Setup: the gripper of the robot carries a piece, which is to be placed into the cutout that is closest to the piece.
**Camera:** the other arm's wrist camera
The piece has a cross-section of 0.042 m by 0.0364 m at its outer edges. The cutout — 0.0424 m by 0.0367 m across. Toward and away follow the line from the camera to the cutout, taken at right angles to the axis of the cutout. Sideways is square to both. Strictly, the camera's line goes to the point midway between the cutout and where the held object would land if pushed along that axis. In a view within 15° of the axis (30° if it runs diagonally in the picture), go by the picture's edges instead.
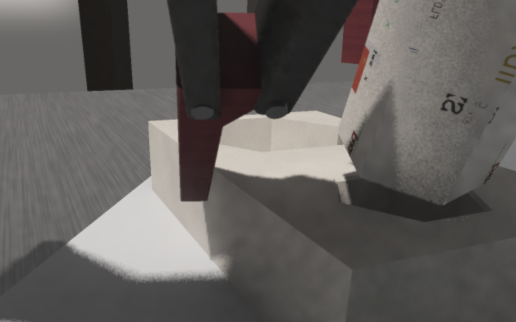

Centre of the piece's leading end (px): [409, 159]
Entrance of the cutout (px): [406, 192]
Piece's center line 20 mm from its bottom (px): [439, 92]
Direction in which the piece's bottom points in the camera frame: [-0.12, 0.70, 0.70]
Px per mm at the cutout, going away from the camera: 1.1
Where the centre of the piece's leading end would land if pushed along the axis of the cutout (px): [403, 191]
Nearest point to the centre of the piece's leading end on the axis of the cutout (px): [412, 160]
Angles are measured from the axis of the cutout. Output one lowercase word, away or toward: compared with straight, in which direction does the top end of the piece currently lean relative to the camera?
toward
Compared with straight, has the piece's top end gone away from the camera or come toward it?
Toward
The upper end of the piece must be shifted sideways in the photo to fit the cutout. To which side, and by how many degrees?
Left, 13°
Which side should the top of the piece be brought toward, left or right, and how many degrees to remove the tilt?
Left, 13°
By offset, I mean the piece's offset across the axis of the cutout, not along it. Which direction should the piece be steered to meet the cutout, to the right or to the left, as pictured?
It should be steered to the right.
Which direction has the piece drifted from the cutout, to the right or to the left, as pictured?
It has drifted to the left.
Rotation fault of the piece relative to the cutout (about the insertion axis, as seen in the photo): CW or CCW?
CCW
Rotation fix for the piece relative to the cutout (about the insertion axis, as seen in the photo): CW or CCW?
CW
